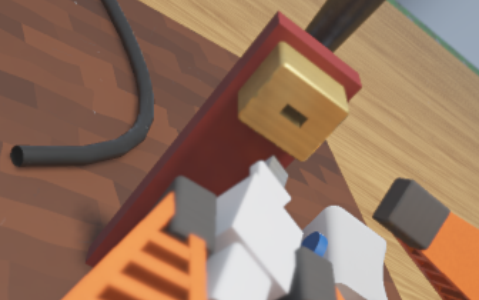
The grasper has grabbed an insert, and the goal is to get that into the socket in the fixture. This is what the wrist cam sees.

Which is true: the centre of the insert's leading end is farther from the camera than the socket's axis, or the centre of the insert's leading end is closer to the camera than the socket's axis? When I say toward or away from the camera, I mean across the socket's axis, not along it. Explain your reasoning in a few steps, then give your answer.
Tip at (276, 168), socket at (293, 115)
Gap along the axis ≈ 11.2 mm
Pushed straight in, it lands at (274, 141)
Its miss has a component of 23.0 px farther from the camera
Scale that way ≈ 3.94 px/mm
Offset = 23.0 / 3.94 = 5.8 mm
Final answer: Farther
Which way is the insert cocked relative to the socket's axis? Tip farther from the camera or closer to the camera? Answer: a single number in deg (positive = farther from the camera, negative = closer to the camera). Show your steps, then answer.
Tip at (276, 168)
30 mm back along its center line: (251, 234)
If it were straight, that would be at (282, 257)
The difference has a component of 21.8 px closer to the camera
At about 4.26 px/mm, that's 21.8 / 4.26 = 5.1 mm
Its tail end leans asin(5.1 / 30) = 10° that way, so its tip points farther from the camera
Final answer: 10
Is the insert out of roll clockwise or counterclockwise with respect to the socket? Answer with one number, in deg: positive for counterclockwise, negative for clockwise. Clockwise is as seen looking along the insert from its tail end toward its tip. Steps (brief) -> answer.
Across its tip, its midline runs from (269, 158) to (284, 177)
Matched to the socket, that would run from (267, 160) to (286, 175)
So it's rolled about 13° clockwise
Final answer: -13
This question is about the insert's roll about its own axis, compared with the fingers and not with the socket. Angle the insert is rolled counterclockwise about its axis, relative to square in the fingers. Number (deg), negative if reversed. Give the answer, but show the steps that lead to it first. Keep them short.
Across its tip, its midline runs from (269, 158) to (284, 177)
Square in the fingers, that would run from (266, 160) to (286, 175)
So it's rolled about 15° clockwise
Final answer: -15
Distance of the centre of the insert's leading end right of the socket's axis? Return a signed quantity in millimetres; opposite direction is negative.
-4.8
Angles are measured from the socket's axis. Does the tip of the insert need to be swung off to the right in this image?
No.
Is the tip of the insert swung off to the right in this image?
Yes.
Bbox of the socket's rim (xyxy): [278, 103, 308, 128]
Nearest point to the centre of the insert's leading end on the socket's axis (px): (296, 142)
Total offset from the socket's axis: 7.5 mm
